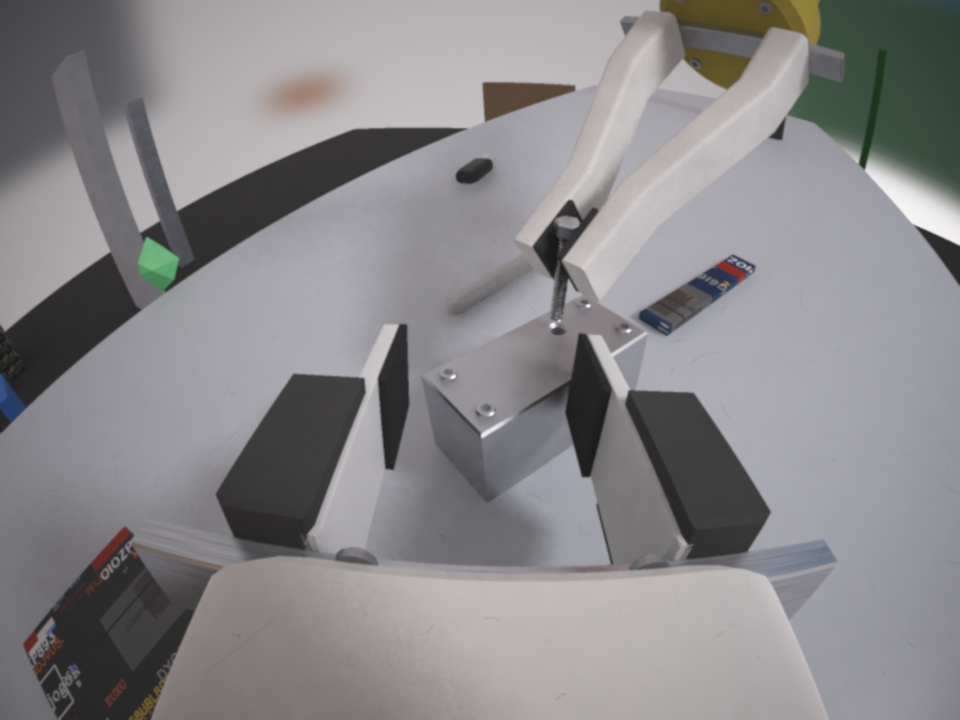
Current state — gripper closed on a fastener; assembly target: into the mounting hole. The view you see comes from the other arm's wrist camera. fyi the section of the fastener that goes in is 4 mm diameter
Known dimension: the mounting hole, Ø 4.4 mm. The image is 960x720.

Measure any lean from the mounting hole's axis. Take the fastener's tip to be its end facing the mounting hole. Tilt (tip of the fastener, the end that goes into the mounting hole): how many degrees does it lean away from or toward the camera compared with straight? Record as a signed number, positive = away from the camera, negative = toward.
3°

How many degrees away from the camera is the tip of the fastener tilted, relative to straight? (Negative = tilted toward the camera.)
3°

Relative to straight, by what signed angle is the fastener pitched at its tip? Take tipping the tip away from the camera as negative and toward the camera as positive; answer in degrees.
-3°

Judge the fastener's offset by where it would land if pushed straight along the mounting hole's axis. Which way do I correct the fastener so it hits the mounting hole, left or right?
right

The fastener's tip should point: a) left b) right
b

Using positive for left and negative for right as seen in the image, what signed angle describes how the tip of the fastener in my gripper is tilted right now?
4°

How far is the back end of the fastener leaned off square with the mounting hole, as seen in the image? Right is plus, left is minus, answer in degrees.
4°
